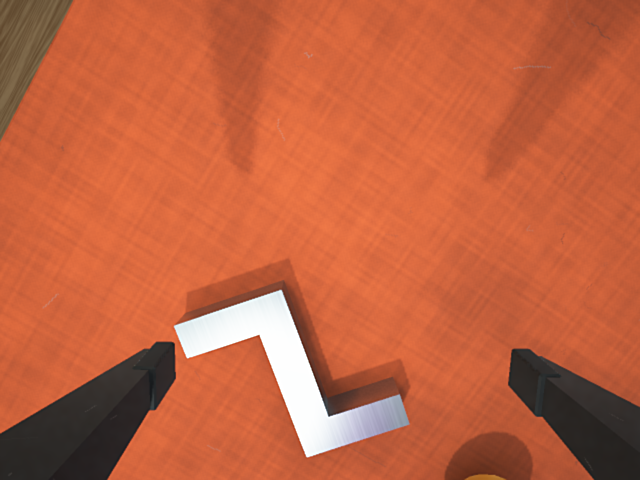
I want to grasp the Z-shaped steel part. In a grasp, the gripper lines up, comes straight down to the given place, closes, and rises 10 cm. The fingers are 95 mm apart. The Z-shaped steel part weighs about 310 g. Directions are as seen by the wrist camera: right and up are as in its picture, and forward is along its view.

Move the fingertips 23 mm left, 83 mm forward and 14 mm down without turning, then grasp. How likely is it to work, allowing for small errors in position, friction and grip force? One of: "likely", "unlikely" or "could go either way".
likely

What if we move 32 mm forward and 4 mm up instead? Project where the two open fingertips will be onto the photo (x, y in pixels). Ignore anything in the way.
(205, 325) and (471, 330)

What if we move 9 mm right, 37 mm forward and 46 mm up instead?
(233, 206) and (490, 213)

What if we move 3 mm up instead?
(175, 349) and (508, 356)

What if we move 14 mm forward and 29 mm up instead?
(190, 256) and (490, 263)

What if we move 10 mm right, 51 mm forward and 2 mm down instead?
(242, 330) and (479, 335)

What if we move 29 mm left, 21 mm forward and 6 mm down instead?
(109, 361) and (396, 366)

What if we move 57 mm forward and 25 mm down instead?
(220, 383) and (449, 387)
